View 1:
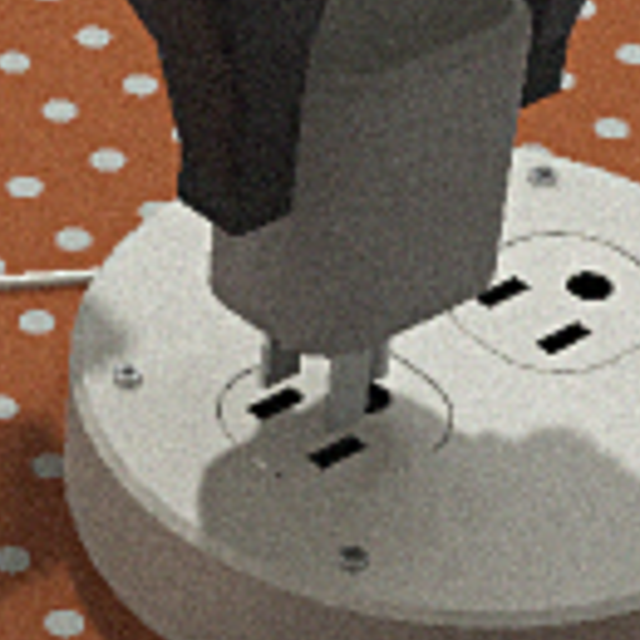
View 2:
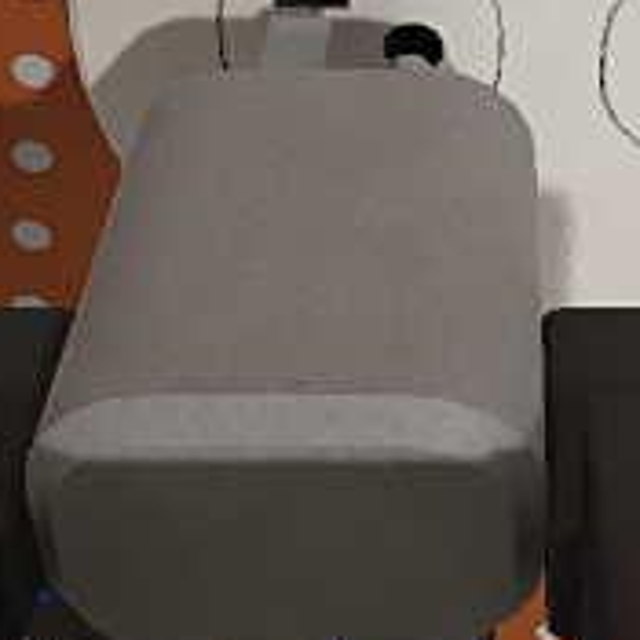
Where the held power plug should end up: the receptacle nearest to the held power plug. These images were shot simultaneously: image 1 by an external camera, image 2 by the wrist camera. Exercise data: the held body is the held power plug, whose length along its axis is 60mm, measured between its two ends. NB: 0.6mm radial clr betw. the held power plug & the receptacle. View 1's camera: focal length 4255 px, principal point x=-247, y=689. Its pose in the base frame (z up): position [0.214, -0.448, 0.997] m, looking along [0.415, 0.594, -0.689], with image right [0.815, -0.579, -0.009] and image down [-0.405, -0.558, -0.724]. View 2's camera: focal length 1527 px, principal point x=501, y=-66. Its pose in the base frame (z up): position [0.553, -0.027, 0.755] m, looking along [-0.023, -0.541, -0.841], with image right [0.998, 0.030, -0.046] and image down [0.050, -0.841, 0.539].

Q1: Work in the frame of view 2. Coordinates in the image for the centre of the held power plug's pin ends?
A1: x=354, y=70

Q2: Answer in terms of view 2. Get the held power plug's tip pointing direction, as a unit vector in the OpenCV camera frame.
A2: [0.00, -0.51, 0.86]

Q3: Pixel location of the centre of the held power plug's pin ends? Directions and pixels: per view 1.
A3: x=338, y=389

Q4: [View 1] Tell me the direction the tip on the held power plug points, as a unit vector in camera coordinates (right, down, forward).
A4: [-0.01, 0.76, 0.65]

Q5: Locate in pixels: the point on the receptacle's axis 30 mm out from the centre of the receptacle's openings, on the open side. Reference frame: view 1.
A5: x=354, y=238

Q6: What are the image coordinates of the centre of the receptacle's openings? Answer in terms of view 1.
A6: x=335, y=413

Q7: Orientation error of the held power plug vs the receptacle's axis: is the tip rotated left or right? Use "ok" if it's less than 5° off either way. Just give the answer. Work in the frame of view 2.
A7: ok

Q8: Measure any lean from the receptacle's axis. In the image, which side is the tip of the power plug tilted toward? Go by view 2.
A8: Left

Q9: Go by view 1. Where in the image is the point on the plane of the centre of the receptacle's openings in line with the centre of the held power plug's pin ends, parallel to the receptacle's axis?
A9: x=335, y=413

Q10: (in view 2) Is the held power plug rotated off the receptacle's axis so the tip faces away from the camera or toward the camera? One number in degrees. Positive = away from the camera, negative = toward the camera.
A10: 3

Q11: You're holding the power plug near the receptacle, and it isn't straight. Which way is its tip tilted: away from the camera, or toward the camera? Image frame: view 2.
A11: away

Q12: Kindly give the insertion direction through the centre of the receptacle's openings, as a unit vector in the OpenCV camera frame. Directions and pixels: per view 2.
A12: [0.05, -0.54, 0.84]

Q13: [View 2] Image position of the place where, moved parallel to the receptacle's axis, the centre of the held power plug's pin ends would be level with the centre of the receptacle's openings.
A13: x=359, y=46

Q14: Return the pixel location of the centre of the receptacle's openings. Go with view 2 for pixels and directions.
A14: x=359, y=45

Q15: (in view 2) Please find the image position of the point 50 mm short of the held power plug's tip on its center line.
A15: x=302, y=445

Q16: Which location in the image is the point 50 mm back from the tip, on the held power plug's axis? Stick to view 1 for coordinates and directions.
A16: x=375, y=74

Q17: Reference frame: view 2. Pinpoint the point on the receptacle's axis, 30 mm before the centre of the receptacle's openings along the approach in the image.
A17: x=319, y=241

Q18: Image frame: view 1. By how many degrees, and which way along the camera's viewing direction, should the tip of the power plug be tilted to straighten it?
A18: 3° away from the camera

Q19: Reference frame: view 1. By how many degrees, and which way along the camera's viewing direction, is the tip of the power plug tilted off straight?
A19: 3° toward the camera
